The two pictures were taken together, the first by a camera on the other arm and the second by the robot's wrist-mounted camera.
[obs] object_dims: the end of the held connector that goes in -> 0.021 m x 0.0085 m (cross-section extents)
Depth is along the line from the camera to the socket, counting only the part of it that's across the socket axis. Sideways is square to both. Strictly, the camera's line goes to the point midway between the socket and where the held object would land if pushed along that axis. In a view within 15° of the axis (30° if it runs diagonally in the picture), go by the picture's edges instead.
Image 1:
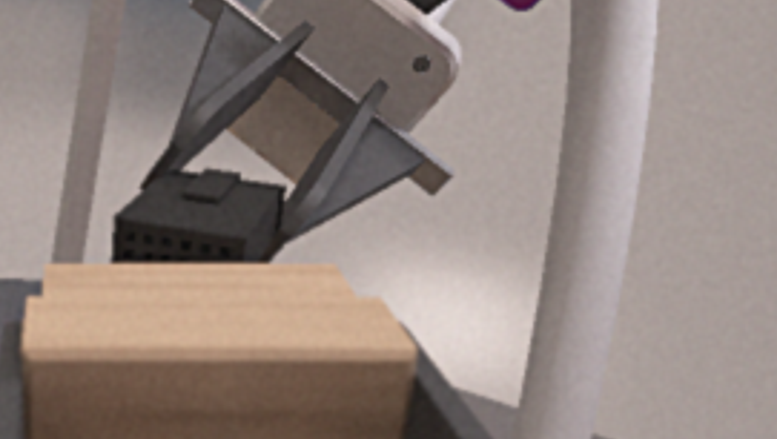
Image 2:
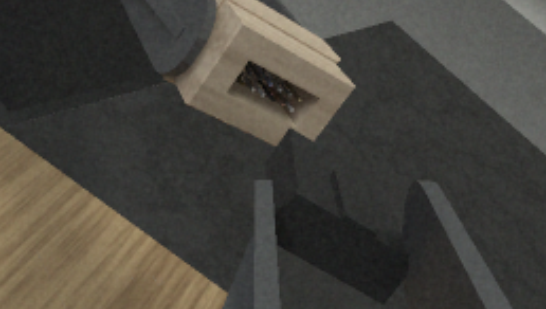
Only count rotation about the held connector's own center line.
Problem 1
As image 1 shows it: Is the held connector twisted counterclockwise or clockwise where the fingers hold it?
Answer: counterclockwise
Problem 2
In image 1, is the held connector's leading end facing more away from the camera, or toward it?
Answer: toward
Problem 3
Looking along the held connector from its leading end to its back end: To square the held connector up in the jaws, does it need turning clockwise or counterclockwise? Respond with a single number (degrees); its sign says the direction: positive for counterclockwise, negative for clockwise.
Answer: -32
